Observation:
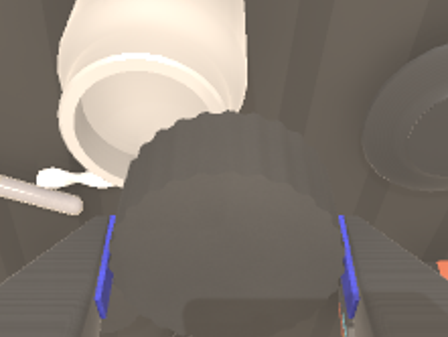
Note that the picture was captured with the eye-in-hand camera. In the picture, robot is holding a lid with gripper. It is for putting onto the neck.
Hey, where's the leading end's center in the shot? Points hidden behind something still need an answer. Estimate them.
(227, 202)
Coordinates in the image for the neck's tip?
(145, 132)
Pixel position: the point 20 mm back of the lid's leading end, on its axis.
(226, 255)
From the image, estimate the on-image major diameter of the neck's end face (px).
168 px
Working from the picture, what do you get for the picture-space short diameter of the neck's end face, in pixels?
130 px
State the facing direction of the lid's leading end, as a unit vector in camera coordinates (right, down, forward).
[0.01, -0.65, 0.76]
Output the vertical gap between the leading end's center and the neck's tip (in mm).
17.2 mm
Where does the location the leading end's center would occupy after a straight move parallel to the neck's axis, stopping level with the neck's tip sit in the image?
(227, 159)
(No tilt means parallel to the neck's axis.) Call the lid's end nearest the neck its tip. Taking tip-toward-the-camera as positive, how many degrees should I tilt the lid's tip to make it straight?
7 degrees
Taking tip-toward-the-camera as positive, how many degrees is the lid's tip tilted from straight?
-7 degrees
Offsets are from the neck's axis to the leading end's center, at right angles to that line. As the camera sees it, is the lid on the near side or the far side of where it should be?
the far side
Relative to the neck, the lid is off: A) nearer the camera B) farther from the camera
B
